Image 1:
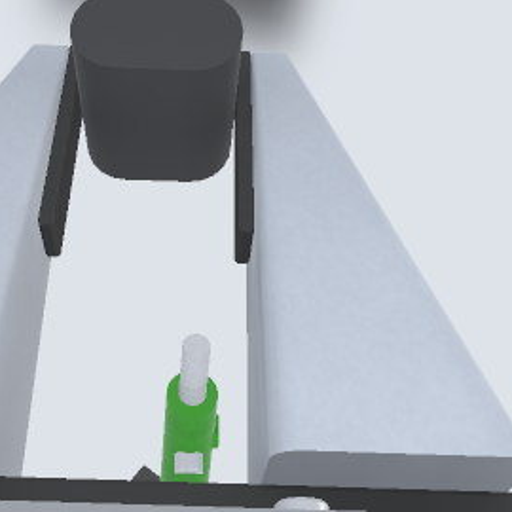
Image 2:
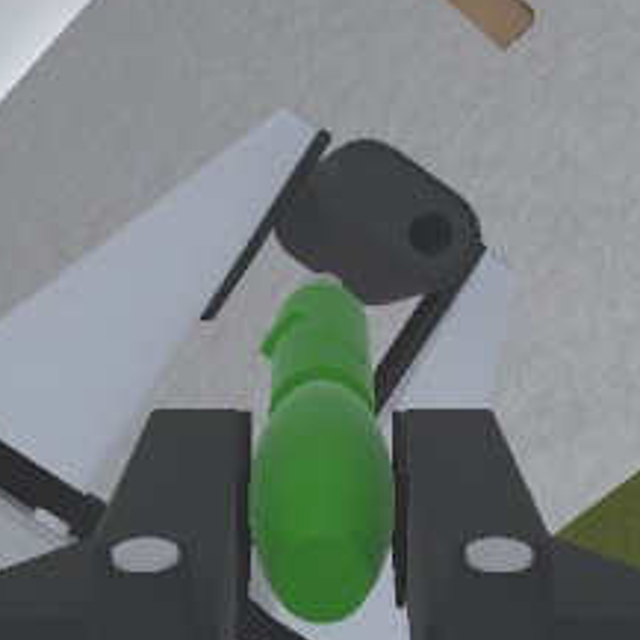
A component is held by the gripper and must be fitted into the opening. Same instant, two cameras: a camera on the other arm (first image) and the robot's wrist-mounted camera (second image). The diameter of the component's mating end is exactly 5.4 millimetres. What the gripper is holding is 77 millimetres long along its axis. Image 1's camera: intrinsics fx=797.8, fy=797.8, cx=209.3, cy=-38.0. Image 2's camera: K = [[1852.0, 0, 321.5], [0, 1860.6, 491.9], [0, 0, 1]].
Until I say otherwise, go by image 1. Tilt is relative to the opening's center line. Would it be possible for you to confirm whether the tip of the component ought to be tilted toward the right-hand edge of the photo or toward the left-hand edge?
It ought to be tilted toward the left-hand edge.

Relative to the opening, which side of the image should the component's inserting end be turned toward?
Left

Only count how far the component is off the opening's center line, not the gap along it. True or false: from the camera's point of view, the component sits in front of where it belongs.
True

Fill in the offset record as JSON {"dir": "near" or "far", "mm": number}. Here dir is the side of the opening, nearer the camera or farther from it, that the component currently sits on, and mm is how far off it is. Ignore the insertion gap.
{"dir": "near", "mm": 22.4}

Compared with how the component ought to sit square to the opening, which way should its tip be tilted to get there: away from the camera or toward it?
Toward it

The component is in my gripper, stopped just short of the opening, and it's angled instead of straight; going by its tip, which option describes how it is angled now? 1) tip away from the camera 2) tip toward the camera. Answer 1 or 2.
1

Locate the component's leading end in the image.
(196, 344)

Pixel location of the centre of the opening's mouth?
(132, 149)

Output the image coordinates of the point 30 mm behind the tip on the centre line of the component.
(187, 450)

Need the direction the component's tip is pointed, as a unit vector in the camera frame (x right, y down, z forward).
[0.07, -0.91, -0.40]

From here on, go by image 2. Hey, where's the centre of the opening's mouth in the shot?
(430, 234)

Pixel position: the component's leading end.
(321, 294)

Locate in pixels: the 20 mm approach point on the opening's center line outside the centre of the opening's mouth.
(473, 216)

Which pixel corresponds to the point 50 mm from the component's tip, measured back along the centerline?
(321, 452)

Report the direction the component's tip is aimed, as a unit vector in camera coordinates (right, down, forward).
[0.00, -0.38, 0.92]

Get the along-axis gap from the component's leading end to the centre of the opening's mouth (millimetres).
34.5 mm

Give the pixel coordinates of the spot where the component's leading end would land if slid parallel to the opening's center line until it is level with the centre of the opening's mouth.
(267, 313)

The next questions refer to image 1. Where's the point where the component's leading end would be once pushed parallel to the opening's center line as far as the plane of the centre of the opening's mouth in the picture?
(201, 274)
